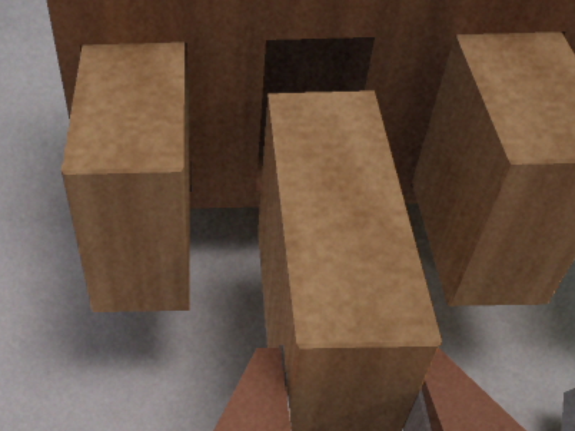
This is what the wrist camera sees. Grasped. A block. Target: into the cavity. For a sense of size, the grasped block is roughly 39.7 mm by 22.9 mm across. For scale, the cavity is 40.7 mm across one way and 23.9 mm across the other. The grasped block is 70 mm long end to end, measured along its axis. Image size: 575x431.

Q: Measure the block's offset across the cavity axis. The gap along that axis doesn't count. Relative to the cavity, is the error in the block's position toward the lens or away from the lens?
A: Away from the lens
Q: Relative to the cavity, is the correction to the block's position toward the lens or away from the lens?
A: Toward the lens
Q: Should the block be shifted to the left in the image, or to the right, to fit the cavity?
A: It should be shifted to the right.
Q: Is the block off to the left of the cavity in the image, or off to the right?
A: It's off to the left.
